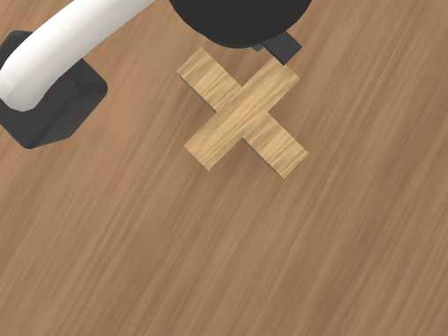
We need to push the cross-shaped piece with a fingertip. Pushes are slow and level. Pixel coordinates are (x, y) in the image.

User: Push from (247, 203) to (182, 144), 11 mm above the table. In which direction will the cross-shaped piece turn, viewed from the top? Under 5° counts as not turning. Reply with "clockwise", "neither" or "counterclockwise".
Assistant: clockwise
